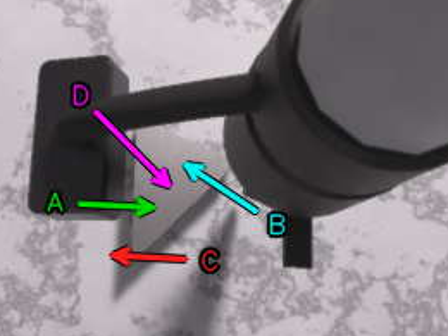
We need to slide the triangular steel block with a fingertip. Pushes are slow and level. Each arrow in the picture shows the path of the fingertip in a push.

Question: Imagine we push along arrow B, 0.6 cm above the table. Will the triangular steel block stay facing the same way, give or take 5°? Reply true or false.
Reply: false

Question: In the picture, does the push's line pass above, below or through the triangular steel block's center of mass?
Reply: Above it

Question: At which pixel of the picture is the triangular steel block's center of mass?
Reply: [167, 183]

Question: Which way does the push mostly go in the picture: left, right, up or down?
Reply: left

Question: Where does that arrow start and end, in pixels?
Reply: From [255, 211] to [187, 165]
